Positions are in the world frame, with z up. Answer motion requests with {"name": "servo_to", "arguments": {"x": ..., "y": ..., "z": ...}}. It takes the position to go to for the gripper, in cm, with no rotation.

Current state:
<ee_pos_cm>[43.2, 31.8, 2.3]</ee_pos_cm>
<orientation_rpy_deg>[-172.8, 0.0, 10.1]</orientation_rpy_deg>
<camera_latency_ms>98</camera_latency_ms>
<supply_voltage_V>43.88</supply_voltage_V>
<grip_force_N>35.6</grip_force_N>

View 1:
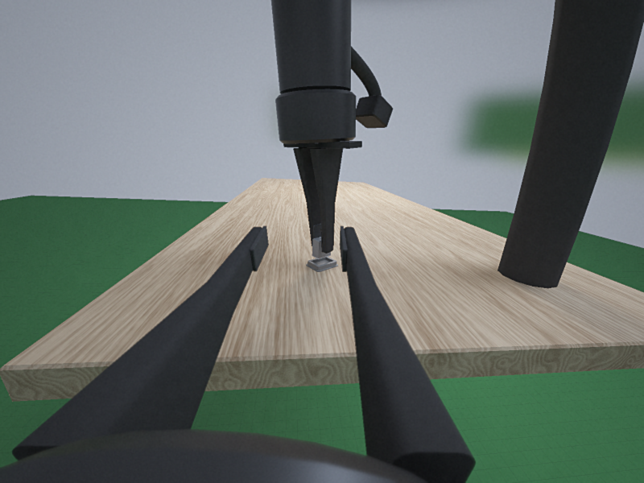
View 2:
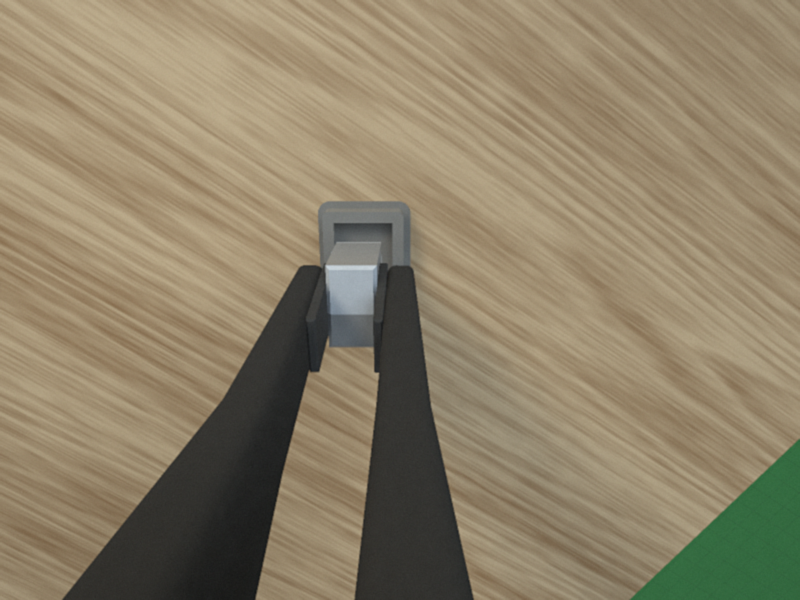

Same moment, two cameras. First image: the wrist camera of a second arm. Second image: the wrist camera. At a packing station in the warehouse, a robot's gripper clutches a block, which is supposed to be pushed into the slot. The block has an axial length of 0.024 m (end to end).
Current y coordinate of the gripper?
31.8 cm

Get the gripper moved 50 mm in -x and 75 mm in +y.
{"name": "servo_to", "arguments": {"x": 38.2, "y": 39.3, "z": 2.3}}
